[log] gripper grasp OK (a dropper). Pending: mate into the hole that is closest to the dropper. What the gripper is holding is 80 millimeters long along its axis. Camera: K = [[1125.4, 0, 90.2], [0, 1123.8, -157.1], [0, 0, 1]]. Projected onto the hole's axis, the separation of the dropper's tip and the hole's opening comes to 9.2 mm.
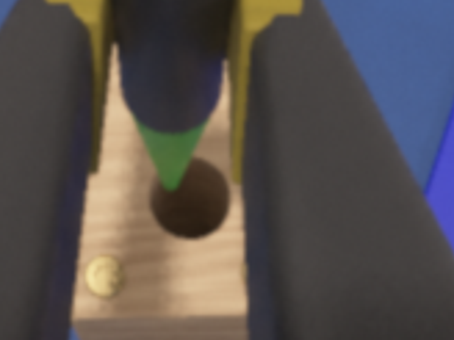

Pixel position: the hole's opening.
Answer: (189, 197)
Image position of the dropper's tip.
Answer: (170, 181)
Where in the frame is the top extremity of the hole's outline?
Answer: (188, 156)
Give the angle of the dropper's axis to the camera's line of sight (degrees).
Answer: 15°
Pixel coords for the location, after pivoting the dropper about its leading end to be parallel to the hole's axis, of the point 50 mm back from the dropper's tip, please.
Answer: (176, 70)
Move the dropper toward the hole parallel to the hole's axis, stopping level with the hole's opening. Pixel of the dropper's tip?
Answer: (169, 196)
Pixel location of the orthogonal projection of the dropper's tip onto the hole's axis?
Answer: (191, 183)
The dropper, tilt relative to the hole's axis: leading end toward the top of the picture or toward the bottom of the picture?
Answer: down
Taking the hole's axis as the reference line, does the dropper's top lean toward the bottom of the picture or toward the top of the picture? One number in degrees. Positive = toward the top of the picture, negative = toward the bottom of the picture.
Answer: 2
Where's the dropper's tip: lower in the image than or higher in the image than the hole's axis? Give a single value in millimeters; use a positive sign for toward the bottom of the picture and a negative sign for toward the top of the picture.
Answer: 0
